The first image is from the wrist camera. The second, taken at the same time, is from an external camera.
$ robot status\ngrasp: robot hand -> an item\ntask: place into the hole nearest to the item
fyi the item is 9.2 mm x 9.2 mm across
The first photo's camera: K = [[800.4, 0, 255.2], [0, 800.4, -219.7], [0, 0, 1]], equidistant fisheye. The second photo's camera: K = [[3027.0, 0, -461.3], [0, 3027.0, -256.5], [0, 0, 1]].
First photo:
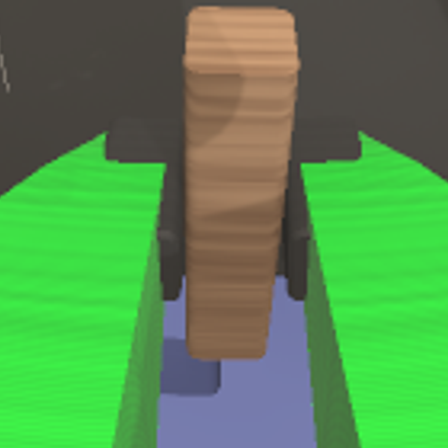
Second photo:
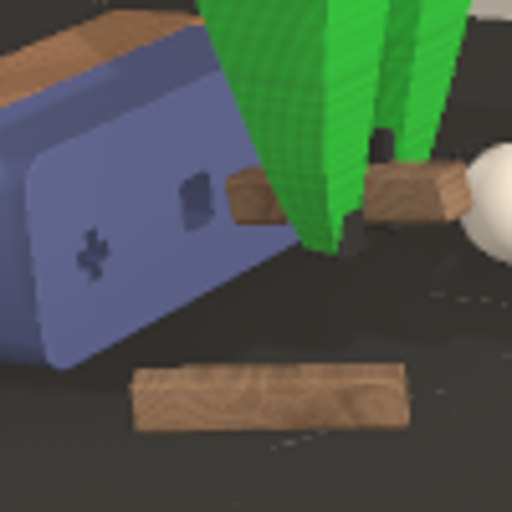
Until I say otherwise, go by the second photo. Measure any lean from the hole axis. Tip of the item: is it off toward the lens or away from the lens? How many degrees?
Away from the lens, 4°

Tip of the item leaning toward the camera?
No

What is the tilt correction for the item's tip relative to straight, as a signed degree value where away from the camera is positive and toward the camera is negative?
-4°

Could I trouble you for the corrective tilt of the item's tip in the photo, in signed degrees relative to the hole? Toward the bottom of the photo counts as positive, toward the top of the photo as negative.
-7°

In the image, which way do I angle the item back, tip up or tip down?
Tip up

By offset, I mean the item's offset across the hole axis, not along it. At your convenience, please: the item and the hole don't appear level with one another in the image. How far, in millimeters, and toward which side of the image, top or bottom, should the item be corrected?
Toward the bottom, 2 mm

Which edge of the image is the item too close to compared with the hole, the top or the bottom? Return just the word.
top

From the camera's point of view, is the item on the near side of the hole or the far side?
The near side.

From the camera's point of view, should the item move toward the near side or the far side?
Toward the far side.
